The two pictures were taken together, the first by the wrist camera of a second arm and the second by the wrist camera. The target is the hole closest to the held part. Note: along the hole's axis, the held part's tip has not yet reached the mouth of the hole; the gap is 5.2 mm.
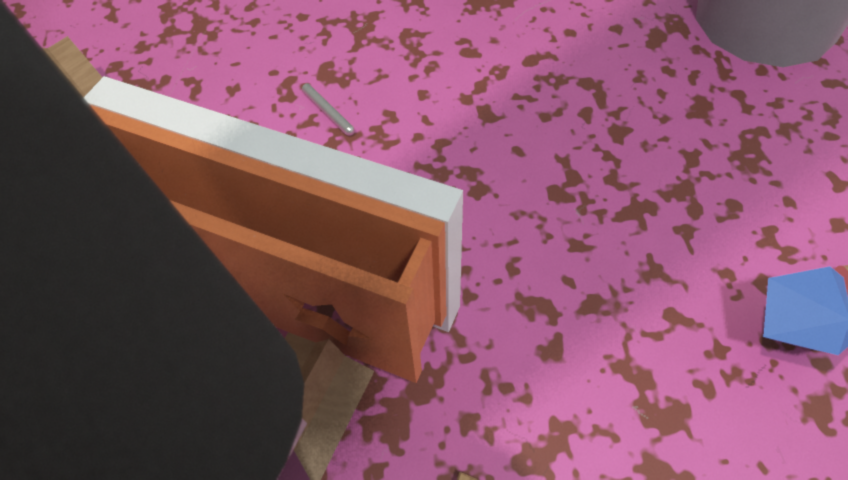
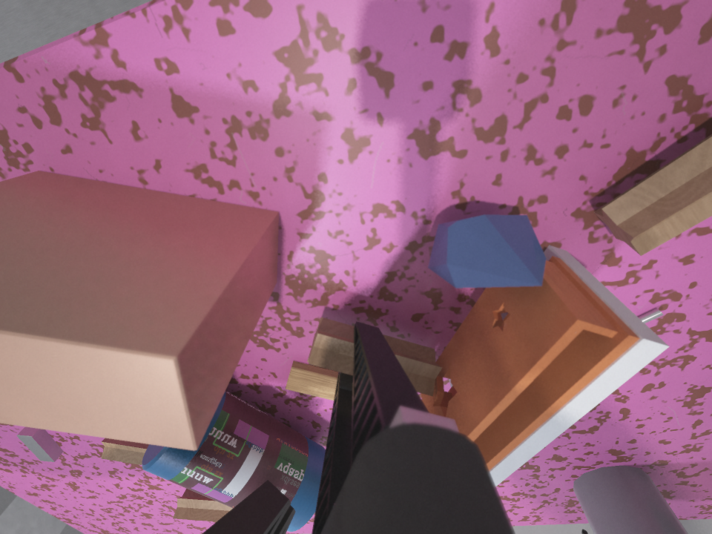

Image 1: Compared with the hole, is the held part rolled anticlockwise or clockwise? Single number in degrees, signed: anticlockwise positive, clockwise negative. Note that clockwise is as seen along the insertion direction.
11

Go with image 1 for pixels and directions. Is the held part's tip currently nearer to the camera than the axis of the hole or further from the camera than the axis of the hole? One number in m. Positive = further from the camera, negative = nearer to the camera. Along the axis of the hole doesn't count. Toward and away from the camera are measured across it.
0.0114

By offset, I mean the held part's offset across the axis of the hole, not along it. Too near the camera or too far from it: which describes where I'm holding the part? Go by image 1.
Too far from it.

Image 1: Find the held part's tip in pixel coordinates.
(331, 356)

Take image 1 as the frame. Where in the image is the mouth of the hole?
(325, 321)

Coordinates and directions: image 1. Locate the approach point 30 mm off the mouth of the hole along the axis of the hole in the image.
(273, 416)

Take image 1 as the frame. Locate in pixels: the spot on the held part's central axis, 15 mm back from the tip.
(307, 401)

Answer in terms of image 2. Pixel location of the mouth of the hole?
(444, 391)

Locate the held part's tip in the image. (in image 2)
(430, 373)

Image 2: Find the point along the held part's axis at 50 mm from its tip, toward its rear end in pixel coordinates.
(352, 352)

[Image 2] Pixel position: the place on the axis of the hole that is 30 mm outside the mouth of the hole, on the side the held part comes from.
(394, 378)

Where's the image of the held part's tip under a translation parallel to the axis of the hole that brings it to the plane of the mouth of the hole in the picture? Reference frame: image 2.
(438, 375)

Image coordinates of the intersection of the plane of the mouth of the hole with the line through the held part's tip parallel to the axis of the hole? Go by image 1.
(339, 341)
